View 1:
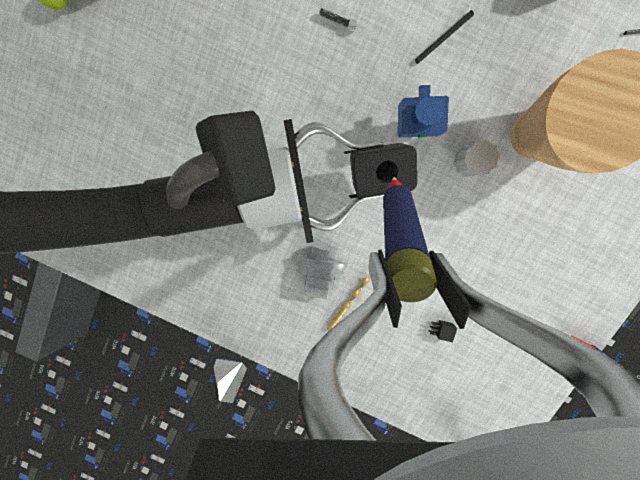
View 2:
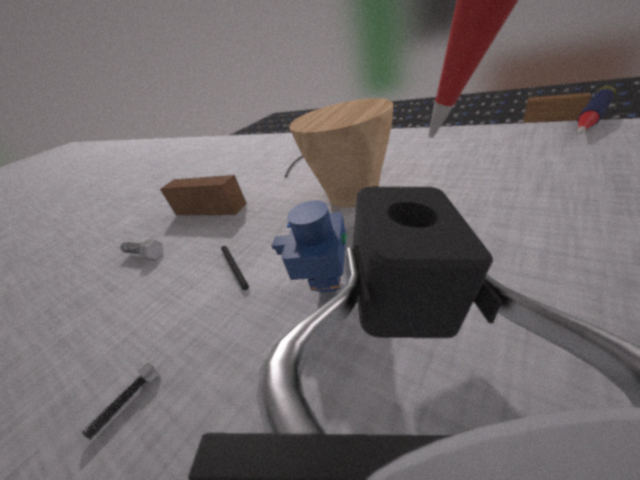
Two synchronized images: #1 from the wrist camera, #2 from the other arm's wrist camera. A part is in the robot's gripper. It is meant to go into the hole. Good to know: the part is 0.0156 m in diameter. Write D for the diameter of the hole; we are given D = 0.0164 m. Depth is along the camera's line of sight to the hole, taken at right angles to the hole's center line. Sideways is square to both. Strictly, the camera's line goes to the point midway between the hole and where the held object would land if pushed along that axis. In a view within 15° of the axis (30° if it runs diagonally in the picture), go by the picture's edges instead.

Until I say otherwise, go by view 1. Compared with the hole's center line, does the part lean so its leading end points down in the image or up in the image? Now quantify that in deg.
Up, 8°
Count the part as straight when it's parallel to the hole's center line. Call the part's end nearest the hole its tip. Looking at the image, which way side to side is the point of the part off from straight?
Right
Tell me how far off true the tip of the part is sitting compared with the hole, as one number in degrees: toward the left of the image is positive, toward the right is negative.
-8°
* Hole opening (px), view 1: [387, 172]
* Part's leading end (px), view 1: [394, 178]
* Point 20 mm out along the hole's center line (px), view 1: [392, 176]
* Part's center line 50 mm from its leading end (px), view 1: [399, 209]
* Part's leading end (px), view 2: [430, 136]
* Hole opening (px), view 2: [412, 213]
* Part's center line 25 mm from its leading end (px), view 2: [476, 22]
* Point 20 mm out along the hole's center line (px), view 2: [425, 153]
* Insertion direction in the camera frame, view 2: [0.00, 0.81, 0.59]
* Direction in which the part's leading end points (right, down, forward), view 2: [-0.11, 0.69, 0.71]
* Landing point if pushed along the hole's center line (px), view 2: [413, 213]
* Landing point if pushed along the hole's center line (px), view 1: [387, 172]
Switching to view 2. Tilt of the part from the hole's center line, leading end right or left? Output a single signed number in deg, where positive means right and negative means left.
-9
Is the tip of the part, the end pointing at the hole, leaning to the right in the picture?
No
